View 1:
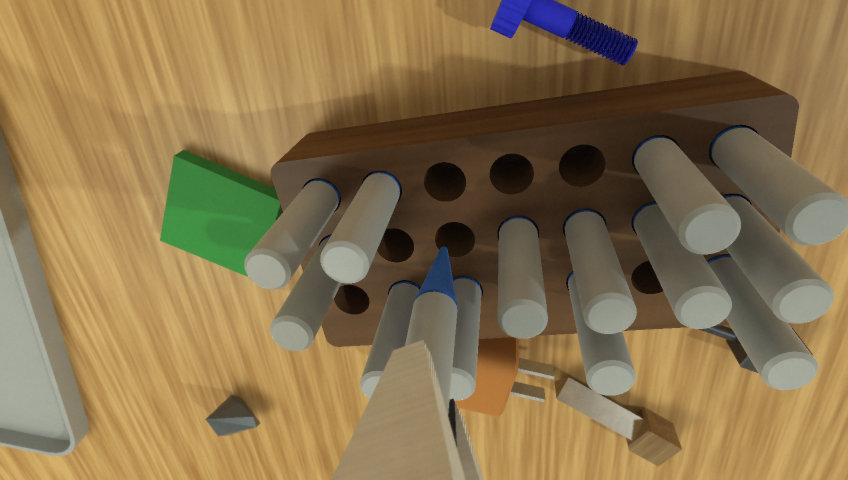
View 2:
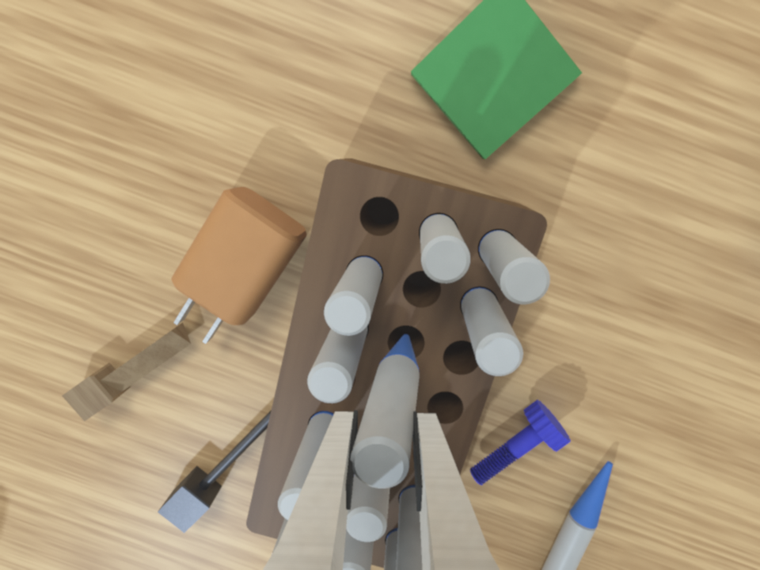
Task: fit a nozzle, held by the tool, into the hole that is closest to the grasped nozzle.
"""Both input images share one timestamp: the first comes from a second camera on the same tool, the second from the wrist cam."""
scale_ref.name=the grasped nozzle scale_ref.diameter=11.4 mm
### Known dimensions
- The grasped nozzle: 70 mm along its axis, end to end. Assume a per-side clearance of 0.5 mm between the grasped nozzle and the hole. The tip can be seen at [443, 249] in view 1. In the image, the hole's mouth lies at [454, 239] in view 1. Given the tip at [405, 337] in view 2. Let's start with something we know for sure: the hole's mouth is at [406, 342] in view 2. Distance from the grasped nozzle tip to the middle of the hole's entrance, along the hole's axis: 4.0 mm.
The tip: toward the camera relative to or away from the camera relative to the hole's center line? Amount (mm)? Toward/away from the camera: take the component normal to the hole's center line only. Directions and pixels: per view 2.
Toward, 3 mm
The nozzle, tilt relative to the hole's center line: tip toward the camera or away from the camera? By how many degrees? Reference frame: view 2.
0°
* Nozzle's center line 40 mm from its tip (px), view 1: [430, 339]
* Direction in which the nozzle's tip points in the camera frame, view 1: [0.11, -0.53, 0.84]
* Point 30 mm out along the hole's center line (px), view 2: [403, 382]
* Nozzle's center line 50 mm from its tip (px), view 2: [389, 413]
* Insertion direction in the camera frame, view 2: [0.07, -0.25, 0.96]
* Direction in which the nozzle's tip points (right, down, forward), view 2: [0.12, -0.25, 0.96]
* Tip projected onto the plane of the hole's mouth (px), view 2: [406, 333]
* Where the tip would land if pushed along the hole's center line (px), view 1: [445, 243]
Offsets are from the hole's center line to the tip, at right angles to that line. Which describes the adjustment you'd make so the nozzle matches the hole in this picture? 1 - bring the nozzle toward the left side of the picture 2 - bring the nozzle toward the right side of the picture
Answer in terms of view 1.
2
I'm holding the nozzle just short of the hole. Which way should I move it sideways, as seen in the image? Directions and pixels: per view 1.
Right.
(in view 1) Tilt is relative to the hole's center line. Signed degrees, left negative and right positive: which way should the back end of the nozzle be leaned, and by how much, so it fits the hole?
-2°
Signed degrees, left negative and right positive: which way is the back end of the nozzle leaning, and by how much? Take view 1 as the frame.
+2°
